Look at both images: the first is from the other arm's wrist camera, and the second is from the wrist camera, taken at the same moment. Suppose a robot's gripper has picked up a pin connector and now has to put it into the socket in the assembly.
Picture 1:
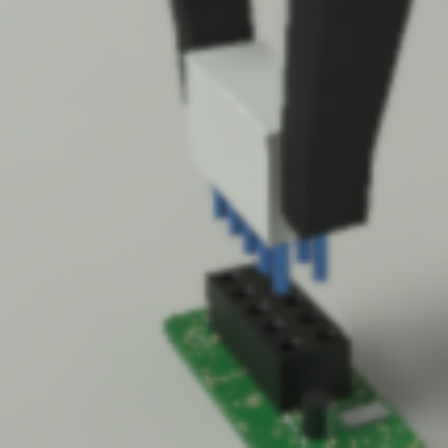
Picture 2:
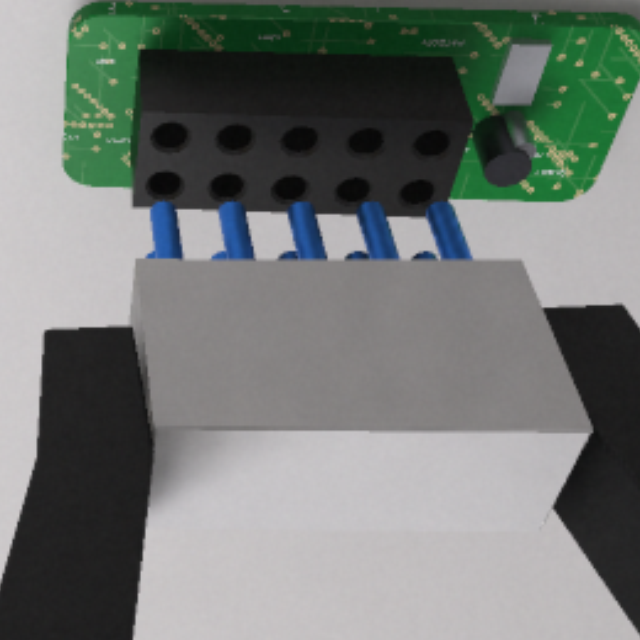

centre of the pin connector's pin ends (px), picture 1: (268, 247)
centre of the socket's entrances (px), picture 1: (274, 305)
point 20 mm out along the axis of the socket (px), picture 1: (270, 217)
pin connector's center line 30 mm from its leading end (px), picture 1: (265, 110)
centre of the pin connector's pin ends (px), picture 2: (295, 236)
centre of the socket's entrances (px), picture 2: (295, 166)
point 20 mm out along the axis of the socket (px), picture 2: (315, 279)
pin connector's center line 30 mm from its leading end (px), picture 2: (343, 437)
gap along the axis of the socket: 12.8 mm
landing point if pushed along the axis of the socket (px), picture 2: (283, 166)
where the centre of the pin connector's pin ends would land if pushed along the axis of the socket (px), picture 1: (271, 302)
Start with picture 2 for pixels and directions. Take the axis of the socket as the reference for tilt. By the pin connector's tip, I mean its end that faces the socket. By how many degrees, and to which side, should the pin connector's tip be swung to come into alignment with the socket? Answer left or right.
3.0 degrees, right
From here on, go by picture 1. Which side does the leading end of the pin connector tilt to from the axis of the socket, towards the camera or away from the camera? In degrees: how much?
away, 2.7°
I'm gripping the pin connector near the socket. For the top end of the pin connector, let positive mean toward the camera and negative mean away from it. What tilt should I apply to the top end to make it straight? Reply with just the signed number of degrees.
-2.7
